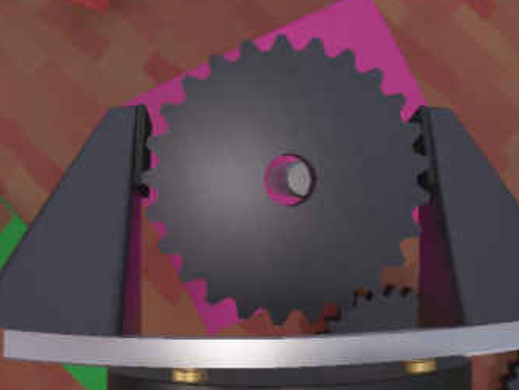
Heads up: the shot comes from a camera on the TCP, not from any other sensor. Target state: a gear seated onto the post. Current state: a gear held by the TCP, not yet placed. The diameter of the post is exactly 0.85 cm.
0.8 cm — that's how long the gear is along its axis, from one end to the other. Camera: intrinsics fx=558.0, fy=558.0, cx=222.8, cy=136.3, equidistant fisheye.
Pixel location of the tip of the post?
(303, 179)
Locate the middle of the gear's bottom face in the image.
(285, 180)
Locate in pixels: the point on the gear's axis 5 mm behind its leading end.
(288, 180)
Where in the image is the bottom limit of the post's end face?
(303, 195)
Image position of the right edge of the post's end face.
(319, 178)
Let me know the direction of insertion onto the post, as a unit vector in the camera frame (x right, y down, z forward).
[0.00, 0.08, 1.00]
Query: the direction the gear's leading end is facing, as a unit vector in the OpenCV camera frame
[0.00, 0.08, 1.00]
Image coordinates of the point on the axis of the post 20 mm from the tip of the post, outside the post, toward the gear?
(319, 178)
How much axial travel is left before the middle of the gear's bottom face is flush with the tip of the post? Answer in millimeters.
Can't tell exactly when looking along the axis: probably 4 to 17 mm. A look from the side would settle it.
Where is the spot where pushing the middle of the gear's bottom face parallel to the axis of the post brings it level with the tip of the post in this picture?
(280, 180)
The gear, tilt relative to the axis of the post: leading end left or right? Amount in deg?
0.0°
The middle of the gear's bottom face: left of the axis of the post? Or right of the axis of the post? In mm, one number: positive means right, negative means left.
-5.0
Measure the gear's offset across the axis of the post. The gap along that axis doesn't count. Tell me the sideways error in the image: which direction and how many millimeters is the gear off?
Left, 5.0 mm
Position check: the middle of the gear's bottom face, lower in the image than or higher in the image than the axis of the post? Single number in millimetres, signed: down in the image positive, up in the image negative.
0.2
